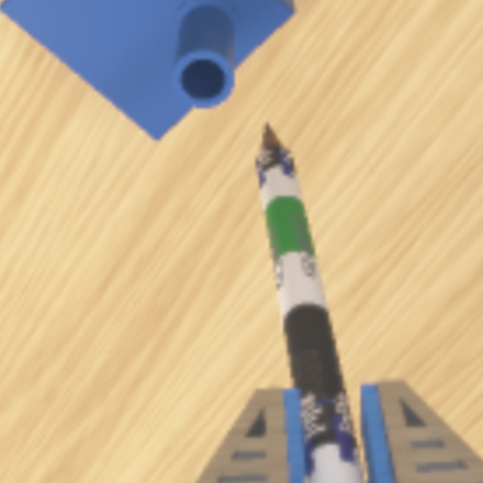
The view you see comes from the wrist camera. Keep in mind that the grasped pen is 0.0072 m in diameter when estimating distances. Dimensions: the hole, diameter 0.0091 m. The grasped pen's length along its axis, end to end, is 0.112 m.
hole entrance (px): (203, 79)
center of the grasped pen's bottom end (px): (266, 124)
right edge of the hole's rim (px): (225, 79)
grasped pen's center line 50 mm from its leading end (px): (295, 265)
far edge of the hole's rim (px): (203, 100)
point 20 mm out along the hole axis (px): (200, 117)
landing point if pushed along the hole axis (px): (266, 118)
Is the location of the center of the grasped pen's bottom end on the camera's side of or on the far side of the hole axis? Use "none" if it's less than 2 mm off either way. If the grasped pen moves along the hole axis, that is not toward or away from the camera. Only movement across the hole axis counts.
far side
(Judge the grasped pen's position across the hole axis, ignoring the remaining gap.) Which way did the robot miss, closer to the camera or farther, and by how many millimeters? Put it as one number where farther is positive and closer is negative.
+9 mm
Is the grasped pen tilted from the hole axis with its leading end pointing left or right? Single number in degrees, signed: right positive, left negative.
-4
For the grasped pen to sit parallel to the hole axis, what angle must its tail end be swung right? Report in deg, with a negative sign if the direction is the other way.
-4
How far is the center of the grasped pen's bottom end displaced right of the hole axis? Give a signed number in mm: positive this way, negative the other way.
13
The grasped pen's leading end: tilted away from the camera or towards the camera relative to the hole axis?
towards
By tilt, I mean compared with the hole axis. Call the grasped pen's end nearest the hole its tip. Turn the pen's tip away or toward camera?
away
